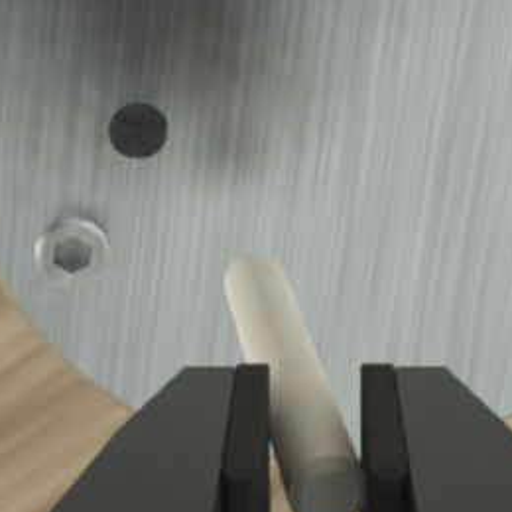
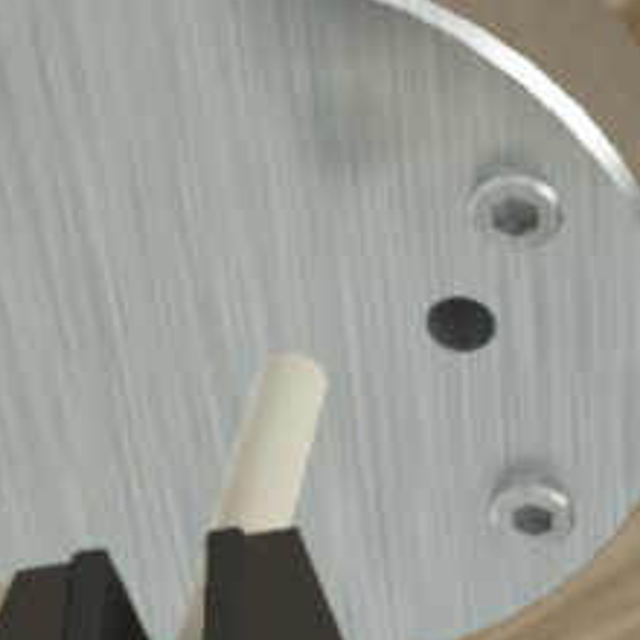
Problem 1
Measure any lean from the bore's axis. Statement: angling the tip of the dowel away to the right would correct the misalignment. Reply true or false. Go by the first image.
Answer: true

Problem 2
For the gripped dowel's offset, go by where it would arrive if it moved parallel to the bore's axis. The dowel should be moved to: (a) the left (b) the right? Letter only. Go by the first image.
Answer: a

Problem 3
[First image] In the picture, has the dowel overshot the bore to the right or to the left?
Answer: It has overshot to the right.

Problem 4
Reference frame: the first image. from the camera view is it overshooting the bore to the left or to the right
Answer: to the right

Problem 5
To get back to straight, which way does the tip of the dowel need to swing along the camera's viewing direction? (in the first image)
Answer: Toward the camera

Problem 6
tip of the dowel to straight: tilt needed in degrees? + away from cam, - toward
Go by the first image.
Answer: -2°

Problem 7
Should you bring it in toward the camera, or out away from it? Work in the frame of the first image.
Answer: In toward the camera
